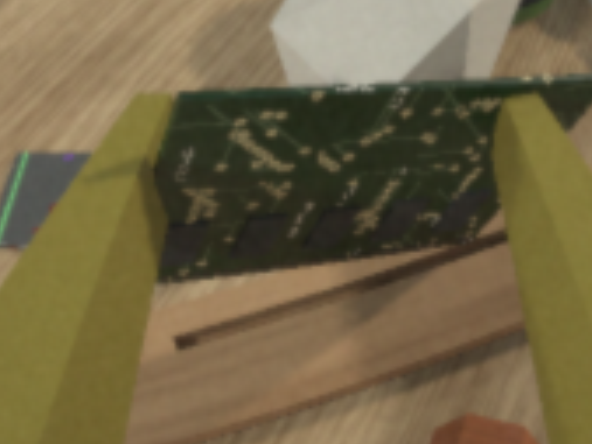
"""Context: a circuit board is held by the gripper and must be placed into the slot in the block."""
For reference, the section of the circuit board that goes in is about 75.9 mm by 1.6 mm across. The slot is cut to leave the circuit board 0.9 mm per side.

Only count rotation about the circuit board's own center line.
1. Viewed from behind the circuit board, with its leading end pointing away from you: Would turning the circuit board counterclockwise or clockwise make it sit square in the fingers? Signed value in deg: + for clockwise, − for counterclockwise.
19

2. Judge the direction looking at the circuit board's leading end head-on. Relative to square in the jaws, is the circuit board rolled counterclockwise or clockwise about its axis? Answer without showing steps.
clockwise
